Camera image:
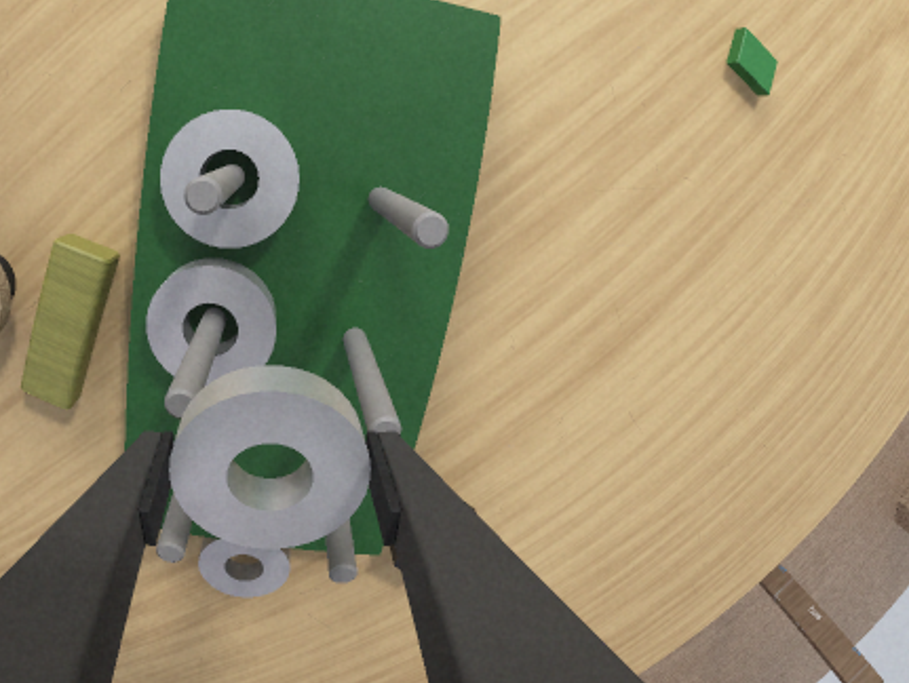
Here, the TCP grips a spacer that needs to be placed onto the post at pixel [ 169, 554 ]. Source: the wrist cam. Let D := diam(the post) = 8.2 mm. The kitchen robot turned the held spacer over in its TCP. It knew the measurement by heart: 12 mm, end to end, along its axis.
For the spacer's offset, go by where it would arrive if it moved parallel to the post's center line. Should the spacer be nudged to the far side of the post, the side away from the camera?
Yes
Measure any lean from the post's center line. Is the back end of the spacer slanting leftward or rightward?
It slants rightward.
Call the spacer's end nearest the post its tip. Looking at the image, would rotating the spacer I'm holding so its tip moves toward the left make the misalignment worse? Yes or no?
Yes
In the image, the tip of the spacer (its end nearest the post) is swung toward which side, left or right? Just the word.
left
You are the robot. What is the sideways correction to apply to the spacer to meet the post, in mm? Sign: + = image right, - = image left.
-20 mm
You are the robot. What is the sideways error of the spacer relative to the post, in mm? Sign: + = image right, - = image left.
+20 mm
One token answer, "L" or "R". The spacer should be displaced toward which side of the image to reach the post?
L
